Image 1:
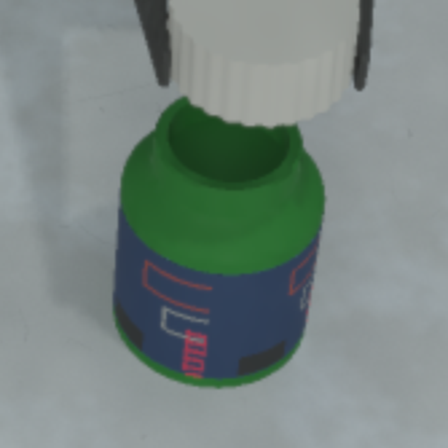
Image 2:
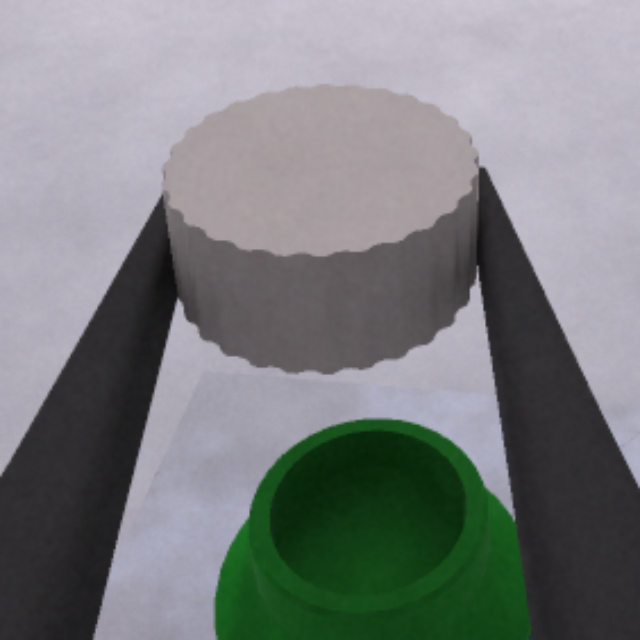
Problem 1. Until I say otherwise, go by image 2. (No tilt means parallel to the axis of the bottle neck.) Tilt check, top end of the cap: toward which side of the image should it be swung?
Left

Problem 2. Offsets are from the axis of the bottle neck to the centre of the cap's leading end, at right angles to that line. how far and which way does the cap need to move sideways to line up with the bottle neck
2.5 mm right

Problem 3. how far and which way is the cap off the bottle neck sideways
2.5 mm left

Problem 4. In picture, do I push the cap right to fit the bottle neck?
Yes

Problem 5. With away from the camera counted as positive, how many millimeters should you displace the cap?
-11.9 mm
